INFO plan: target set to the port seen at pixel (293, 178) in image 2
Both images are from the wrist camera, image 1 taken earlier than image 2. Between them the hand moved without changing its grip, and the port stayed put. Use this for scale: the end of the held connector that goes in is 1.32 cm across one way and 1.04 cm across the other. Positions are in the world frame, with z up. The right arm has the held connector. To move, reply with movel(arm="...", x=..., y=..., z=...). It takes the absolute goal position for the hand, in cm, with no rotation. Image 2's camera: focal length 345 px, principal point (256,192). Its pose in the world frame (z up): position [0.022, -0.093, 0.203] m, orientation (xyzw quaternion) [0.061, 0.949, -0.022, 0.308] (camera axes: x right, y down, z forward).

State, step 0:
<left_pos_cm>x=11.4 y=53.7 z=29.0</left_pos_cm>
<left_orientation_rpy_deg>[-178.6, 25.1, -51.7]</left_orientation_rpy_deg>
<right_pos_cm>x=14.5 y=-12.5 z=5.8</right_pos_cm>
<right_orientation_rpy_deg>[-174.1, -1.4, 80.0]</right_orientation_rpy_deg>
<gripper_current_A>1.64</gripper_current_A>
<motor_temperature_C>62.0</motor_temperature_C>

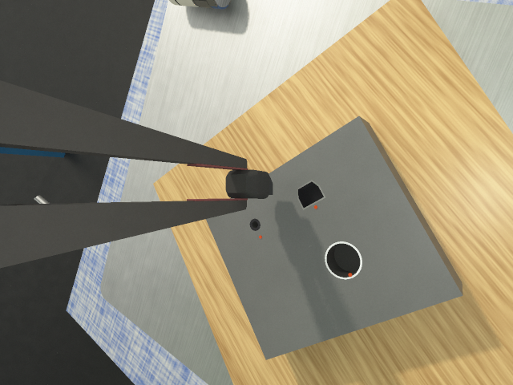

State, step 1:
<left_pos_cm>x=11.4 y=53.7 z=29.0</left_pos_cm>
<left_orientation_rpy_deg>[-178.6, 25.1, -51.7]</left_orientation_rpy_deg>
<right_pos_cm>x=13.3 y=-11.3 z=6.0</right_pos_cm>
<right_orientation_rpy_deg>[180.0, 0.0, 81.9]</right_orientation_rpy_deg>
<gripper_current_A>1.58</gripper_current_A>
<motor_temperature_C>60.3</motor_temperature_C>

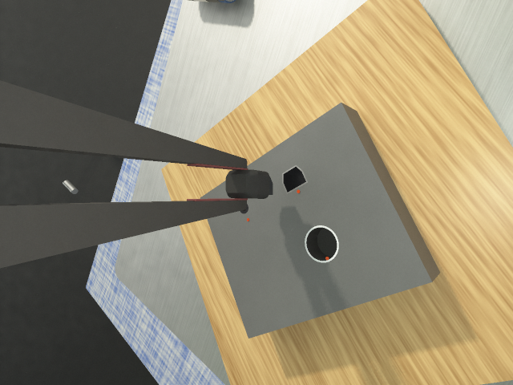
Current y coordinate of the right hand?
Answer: -11.3 cm
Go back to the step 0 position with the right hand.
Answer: movel(arm="right", x=14.5, y=-12.5, z=5.8)
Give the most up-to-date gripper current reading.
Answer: 1.58 A
